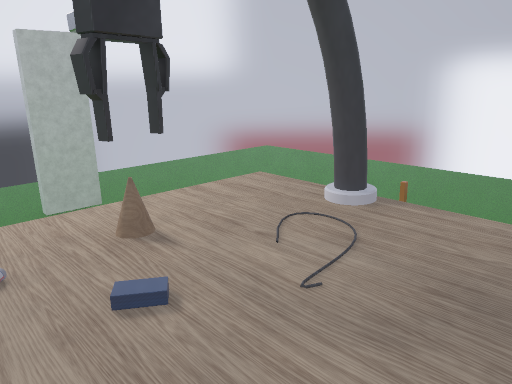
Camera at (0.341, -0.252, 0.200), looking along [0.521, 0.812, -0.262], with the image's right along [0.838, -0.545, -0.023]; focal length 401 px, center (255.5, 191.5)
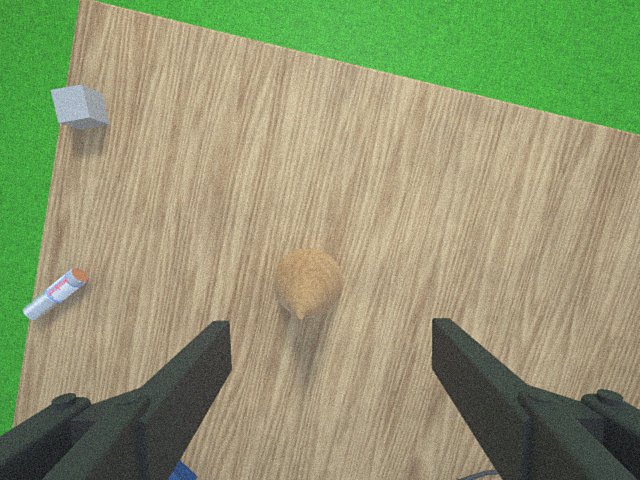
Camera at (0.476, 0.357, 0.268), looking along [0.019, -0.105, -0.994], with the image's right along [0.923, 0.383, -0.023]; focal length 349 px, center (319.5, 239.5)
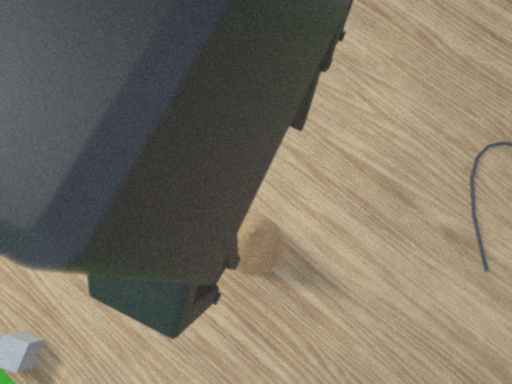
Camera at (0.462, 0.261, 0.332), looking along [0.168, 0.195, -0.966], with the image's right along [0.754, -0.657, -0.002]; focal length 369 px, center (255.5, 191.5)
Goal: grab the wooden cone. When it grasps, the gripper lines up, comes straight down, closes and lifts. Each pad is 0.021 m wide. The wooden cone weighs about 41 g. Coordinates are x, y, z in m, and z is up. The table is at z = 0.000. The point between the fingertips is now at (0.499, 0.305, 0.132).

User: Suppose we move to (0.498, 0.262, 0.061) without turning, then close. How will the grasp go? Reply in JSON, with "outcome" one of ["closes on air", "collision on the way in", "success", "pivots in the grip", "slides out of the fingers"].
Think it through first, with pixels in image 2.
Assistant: Open fingertips: (235, 360) and (366, 359)
Their height above the table: 0.061 m
Way in: clear.
Between the pads: nothing. They close 0.016 m to the side of it.
Answer: {"outcome": "closes on air"}
